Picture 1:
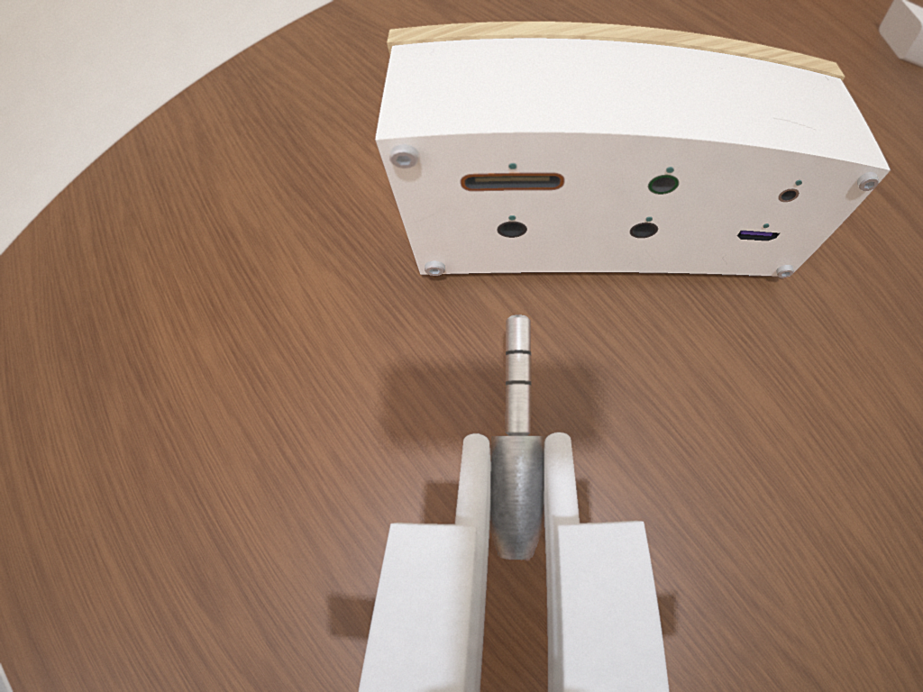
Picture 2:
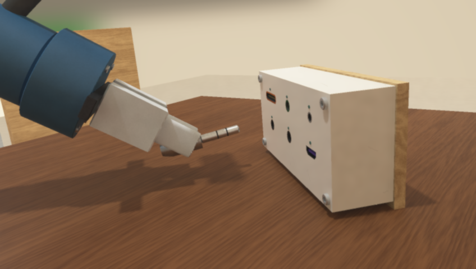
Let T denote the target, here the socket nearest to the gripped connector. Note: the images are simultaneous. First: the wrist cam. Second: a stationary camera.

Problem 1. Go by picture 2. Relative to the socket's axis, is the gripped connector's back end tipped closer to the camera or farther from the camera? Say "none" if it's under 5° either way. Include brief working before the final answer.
If it were straight, the gripped connector would be seen about 79° from end-on
It's seen about 82° from end-on
Its back end leans 82 - 79 = 3° farther from the camera, so its tip points closer to the camera
Answer: none

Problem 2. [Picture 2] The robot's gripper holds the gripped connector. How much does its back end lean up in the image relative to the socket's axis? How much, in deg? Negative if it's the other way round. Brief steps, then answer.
Tip at (238, 128)
50 mm back along its center line: (174, 147)
If it were straight, that would be at (172, 137)
The difference has a component of 9.7 px down in the image
At about 1.35 px/mm, that's 9.7 / 1.35 = 7.2 mm
Its back end leans asin(7.2 / 50) = 8° that way, so its tip points up in the image
Answer: -8

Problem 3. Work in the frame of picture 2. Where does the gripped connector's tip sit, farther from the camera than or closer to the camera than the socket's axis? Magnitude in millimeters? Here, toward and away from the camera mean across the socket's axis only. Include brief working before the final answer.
Picture 2: tip at (238, 128), socket at (272, 124)
Picture 1: tip at (518, 317), socket at (512, 229)
Let g be the gap along the axis, d the offset away from picture 2's camera, and s the offset downward in picture 2
s ≈ -0.5 mm
In picture 2 it looks 25.7 mm out along the axis: 0.96 g + 0.27 d = 25.7
In picture 1 it looks 0.8 mm across the axis (right is positive): -0.97 d + 0.23 s = 0.8
Solving: g = 27.0 mm, d = -0.9 mm
Answer: closer, 0.9 mm
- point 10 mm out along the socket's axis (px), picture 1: (513, 260)
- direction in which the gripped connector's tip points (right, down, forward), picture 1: [0.02, -0.98, 0.19]
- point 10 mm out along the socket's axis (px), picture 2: (260, 126)
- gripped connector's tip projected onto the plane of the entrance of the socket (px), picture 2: (272, 124)
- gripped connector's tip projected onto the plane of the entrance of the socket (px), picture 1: (515, 228)
